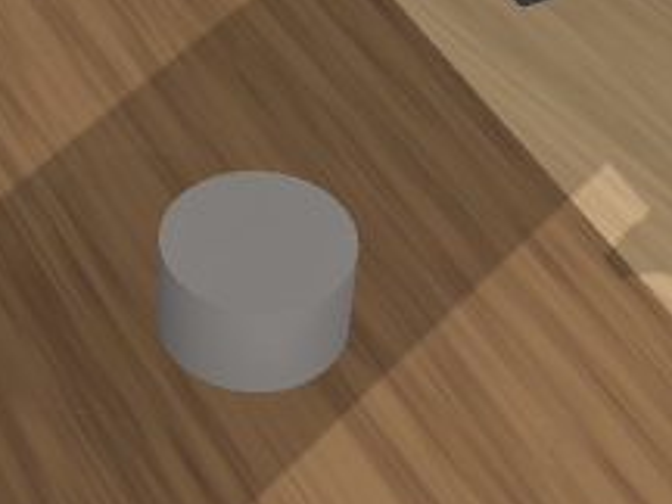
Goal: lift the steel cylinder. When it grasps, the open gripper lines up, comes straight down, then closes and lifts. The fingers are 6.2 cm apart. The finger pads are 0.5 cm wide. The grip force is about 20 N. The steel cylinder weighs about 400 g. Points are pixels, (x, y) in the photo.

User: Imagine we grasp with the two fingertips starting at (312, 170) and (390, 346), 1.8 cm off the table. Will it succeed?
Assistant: No
